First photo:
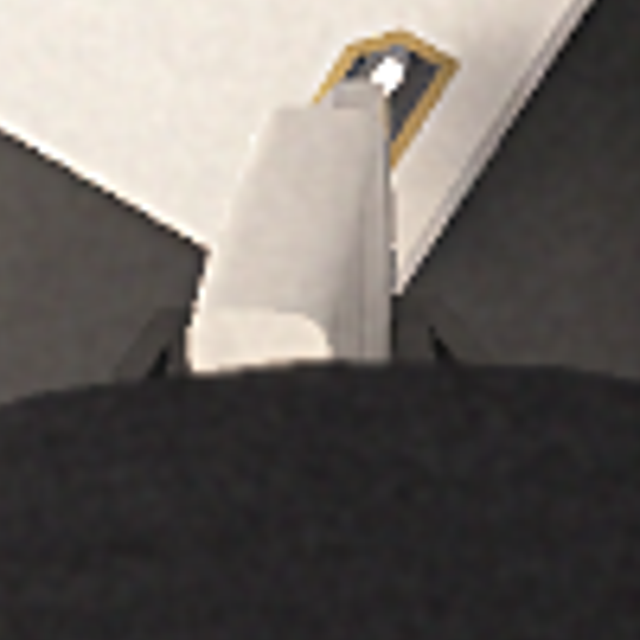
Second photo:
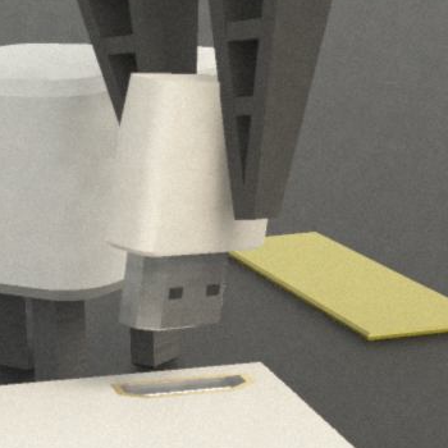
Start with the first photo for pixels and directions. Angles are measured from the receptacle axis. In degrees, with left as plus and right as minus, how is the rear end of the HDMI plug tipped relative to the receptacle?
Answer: +3°

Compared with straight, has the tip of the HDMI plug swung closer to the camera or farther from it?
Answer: closer

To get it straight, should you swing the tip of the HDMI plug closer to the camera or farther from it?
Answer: farther

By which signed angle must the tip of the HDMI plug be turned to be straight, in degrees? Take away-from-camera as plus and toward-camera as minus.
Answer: +8°

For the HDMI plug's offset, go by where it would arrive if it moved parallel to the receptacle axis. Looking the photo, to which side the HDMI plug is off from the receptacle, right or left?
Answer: Right

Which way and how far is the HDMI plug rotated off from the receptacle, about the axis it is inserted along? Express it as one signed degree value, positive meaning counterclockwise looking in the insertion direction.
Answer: +32°

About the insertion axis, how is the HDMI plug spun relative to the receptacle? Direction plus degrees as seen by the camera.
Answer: CCW 32°

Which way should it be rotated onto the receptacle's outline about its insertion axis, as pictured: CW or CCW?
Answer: CW
